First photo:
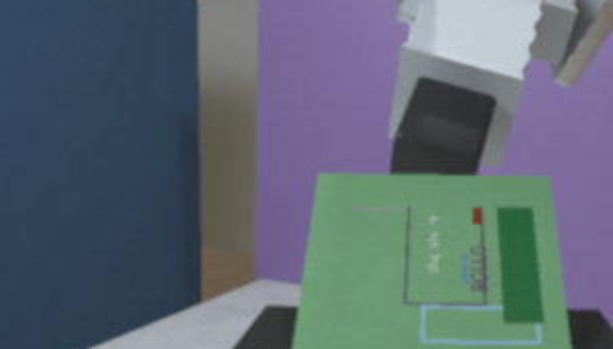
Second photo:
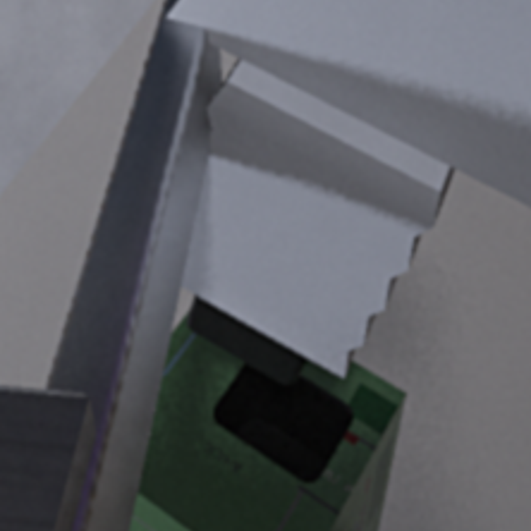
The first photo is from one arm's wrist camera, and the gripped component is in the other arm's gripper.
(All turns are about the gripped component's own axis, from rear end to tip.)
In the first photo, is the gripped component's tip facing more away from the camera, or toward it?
toward

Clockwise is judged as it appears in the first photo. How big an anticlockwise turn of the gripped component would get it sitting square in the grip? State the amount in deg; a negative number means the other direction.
-18

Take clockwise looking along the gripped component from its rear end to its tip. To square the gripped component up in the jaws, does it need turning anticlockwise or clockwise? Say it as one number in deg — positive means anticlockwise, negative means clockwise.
+18
